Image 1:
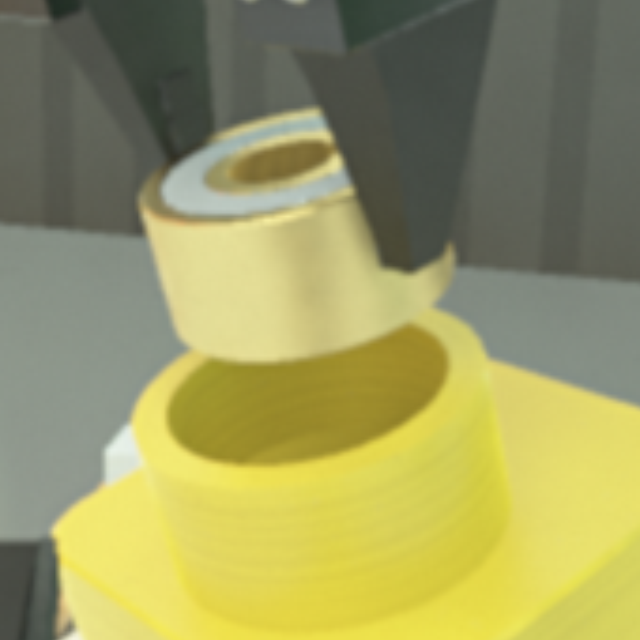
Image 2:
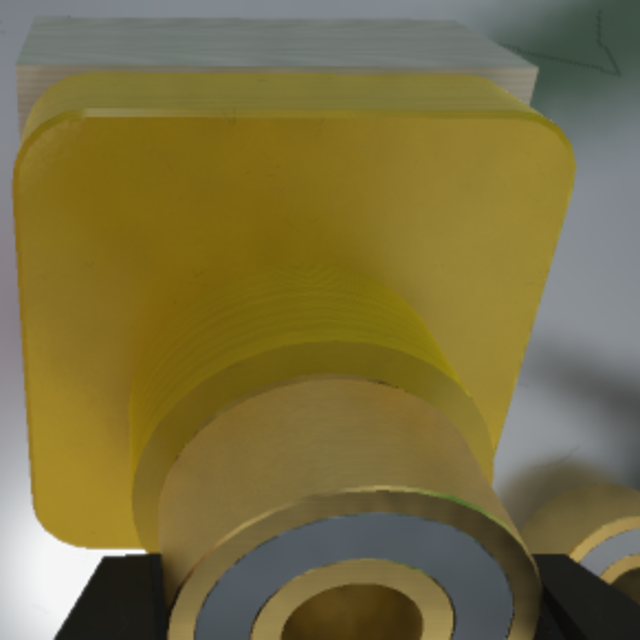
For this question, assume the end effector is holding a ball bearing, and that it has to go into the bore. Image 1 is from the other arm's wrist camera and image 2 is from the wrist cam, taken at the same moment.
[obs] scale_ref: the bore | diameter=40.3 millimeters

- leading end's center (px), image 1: [312, 289]
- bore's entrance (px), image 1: [305, 385]
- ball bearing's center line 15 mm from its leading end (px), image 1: [289, 190]
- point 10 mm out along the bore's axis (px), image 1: [289, 321]
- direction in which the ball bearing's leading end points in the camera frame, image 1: [0.24, 0.88, 0.41]
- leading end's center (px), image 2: [316, 515]
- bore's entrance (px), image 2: [310, 498]
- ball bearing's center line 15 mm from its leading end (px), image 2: [342, 604]
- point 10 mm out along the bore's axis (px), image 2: [325, 547]
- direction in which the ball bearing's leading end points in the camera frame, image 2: [-0.01, -0.55, 0.84]
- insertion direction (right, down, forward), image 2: [-0.01, -0.55, 0.84]
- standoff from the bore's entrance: 11.3 mm
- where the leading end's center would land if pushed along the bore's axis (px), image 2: [300, 460]
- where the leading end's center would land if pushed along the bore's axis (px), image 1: [329, 360]
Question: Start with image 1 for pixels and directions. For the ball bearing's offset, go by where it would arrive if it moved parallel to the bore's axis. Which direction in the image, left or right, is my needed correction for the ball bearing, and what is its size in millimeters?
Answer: Left, 4.2 mm
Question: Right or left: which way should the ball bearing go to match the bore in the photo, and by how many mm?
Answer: Left, 4.2 mm
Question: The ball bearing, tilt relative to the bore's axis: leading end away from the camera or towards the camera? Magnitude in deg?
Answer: 0°
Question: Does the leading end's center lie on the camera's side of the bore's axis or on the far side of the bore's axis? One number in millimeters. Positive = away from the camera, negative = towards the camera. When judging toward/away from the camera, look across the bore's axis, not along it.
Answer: 5.5
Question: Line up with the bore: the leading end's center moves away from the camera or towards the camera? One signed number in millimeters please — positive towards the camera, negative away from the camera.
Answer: 5.5
